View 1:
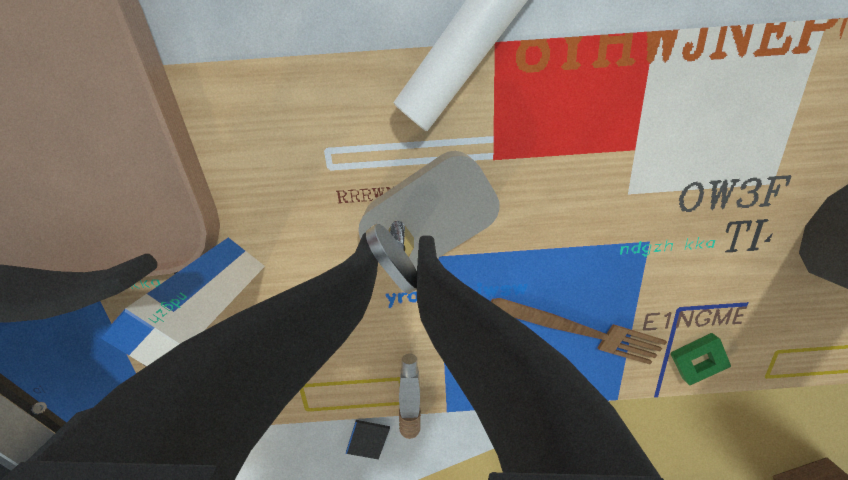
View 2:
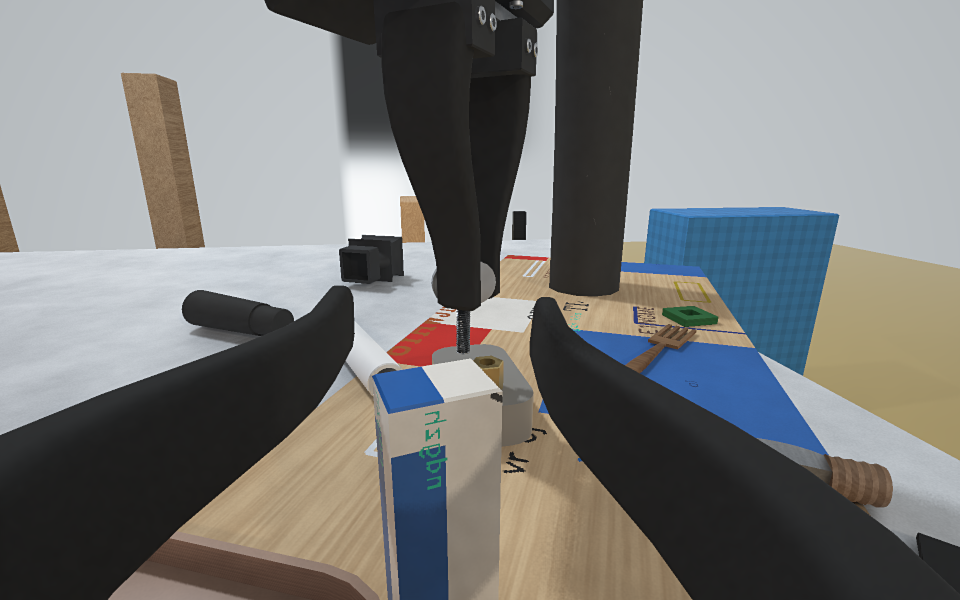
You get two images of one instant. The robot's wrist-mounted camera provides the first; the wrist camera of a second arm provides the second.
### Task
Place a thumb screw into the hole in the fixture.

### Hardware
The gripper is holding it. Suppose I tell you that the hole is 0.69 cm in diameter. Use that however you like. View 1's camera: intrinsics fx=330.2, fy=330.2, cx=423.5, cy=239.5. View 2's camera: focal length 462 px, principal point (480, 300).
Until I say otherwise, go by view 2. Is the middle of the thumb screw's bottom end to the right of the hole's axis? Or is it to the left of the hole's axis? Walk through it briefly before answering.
Tip at (463, 351), hole at (487, 361)
Gap along the axis ≈ 2.6 mm
Pushed straight in, it lands at (463, 357)
Its miss has a component of 24.1 px left
Scale that way ≈ 2.37 px/mm
Offset = 24.1 / 2.37 = 10.2 mm
=> Left
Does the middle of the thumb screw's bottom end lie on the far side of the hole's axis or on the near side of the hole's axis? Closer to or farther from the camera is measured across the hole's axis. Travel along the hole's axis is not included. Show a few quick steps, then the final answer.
View 2: tip at (463, 351), hole at (487, 361)
View 1: tip at (397, 226), hole at (397, 249)
Let g be the gap along the axis, d the offset away from view 2's camera, and s the offset to the right in view 2
s ≈ -10.2 mm
In view 2 it looks 4.1 mm out along the axis: 0.91 g + 0.41 d + 0.01 s = 4.1
In view 1 it looks -0.9 mm across the axis (right is positive): 0.88 d + 0.48 s = -0.9
Solving: g = 2.6 mm, d = 4.5 mm
=> Far side
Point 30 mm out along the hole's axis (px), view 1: (393, 282)
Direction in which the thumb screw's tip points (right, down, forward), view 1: [-0.04, -0.38, 0.92]
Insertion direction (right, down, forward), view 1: [-0.03, -0.37, 0.93]
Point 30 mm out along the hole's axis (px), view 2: (487, 292)
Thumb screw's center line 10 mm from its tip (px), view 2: (463, 329)
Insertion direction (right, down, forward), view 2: [0.00, 0.96, 0.29]
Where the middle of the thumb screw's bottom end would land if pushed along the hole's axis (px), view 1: (398, 224)
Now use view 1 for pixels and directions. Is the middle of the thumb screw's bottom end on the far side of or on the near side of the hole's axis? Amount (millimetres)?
Near side, 11.1 mm
